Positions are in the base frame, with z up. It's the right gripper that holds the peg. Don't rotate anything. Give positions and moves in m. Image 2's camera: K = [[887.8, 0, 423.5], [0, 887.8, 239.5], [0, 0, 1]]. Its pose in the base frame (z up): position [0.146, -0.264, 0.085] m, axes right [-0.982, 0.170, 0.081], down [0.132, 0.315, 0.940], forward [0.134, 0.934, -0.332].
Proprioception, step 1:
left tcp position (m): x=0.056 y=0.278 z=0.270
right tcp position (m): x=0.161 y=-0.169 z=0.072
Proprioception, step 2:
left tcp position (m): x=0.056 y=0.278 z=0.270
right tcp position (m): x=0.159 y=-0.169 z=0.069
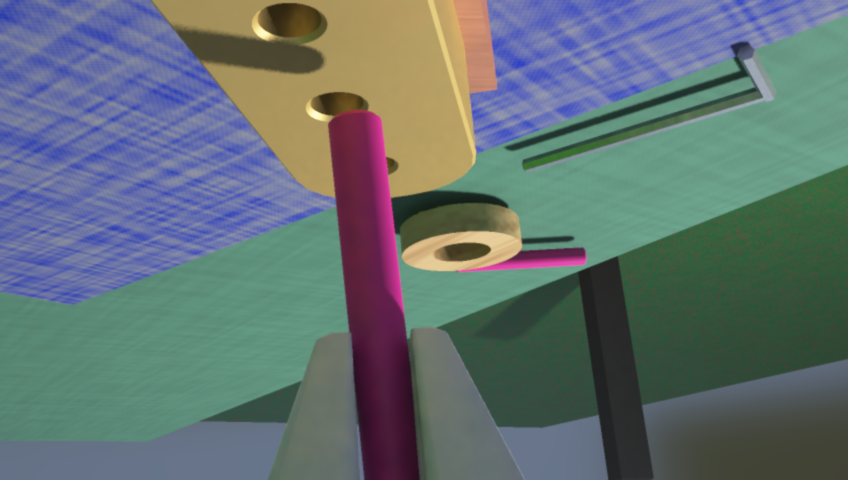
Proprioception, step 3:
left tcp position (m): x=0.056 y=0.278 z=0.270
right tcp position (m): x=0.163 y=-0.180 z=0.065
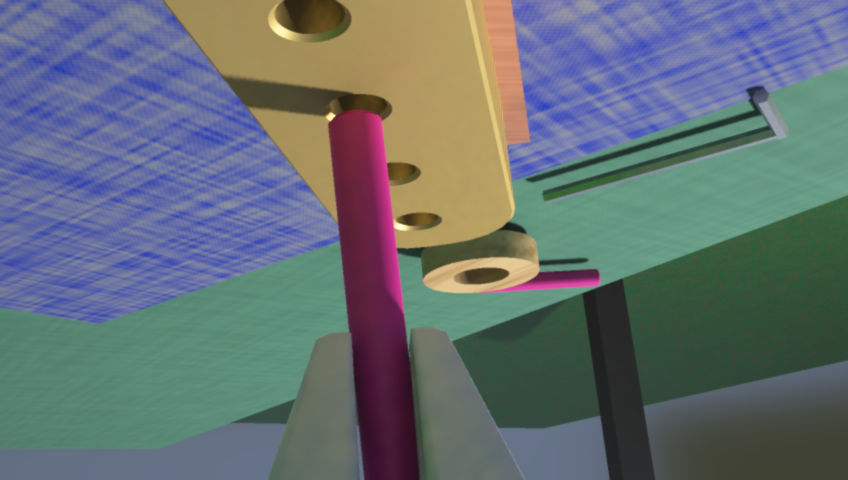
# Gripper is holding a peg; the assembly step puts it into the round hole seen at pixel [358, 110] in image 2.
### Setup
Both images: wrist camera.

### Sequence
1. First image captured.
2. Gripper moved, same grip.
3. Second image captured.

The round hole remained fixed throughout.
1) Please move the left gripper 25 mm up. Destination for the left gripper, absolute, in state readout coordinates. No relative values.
x=0.056 y=0.278 z=0.295
